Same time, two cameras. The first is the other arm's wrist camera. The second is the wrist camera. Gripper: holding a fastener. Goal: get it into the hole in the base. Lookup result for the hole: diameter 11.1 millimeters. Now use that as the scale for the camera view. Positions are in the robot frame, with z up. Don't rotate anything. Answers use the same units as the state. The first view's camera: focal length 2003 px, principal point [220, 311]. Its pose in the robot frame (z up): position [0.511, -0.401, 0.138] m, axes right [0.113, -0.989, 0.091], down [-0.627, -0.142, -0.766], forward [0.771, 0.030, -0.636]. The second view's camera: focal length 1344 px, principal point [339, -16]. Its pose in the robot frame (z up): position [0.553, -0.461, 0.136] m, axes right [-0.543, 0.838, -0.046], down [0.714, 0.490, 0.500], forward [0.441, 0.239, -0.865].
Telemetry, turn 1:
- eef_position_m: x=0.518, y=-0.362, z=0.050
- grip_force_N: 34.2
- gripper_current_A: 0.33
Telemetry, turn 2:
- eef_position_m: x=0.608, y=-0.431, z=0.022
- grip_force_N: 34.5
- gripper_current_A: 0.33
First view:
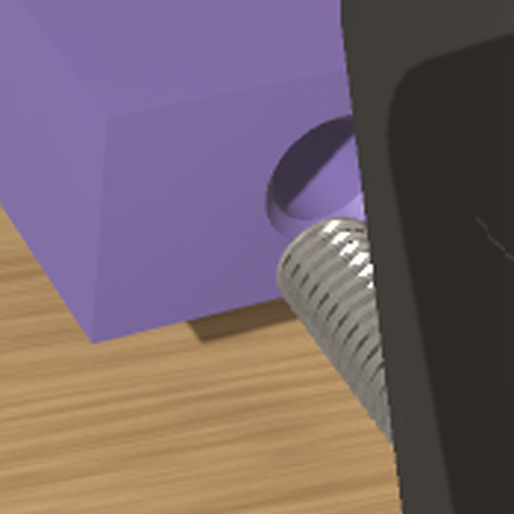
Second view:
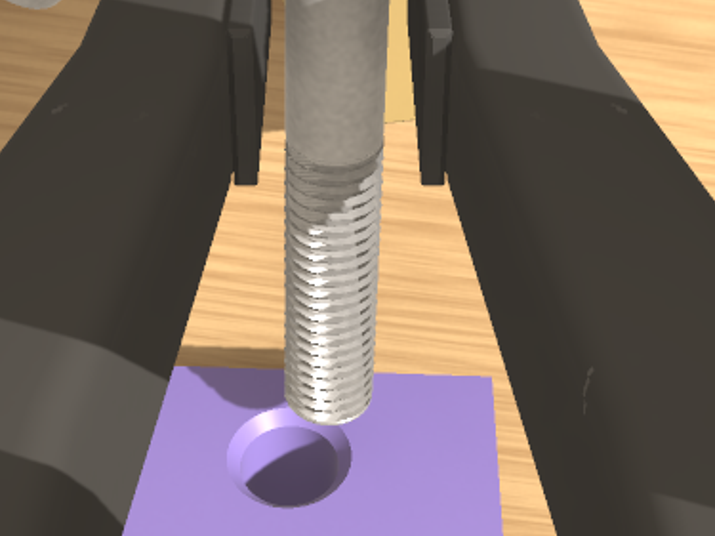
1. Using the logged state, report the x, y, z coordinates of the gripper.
x=0.608, y=-0.431, z=0.022

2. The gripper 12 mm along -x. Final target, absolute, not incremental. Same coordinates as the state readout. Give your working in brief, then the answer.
Now at x=0.608, y=-0.431, z=0.022
Move by x=-0.012, y=0.000, z=0.000
x: 0.608 - 0.012 = 0.596
y: -0.431 + 0.000 = -0.431
z: 0.022 + 0.000 = 0.022
So: x=0.596, y=-0.431, z=0.022
